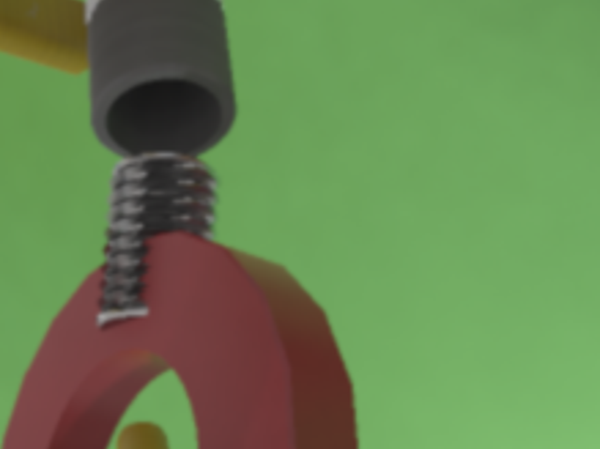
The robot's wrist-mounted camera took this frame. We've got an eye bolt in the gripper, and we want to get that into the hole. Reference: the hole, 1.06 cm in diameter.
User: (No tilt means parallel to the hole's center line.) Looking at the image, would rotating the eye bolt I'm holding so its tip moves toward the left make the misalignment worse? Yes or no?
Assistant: No
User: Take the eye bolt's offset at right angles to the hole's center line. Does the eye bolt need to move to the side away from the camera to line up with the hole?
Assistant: No
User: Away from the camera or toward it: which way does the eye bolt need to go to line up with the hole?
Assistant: toward
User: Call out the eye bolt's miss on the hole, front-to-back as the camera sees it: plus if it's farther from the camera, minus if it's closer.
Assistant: +1.5 mm
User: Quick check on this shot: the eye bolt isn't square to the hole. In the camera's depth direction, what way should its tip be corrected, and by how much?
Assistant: Away from the camera, 13°
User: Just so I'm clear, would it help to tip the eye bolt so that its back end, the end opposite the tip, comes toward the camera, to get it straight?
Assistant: Yes
